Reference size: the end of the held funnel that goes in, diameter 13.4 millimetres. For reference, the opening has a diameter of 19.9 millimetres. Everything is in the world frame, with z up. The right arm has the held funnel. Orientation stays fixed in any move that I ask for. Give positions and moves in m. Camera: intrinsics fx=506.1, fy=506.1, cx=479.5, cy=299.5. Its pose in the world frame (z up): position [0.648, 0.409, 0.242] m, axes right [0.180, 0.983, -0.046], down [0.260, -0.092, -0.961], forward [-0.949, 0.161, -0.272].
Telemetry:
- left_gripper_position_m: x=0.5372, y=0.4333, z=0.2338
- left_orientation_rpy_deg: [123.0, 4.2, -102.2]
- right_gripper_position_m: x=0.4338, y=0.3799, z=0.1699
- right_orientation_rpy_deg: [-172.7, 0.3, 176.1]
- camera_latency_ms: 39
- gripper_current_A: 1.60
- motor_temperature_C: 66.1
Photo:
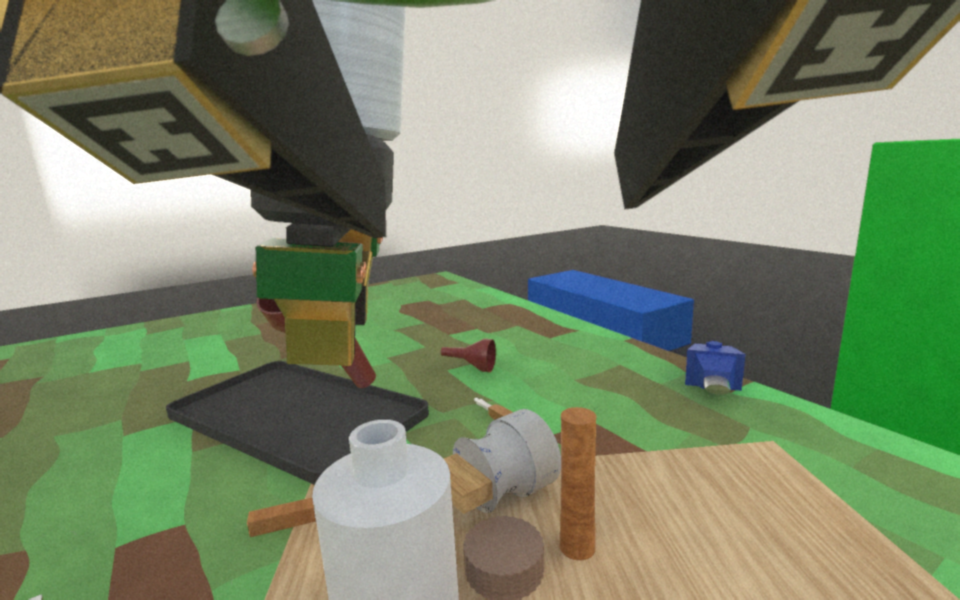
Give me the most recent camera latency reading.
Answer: 39 ms
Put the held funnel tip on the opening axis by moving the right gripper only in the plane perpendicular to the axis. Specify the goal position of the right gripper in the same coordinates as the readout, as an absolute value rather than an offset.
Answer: x=0.4424, y=0.3829, z=0.1699
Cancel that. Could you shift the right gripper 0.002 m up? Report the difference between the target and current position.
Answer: x=0.0000, y=0.0000, z=0.0020
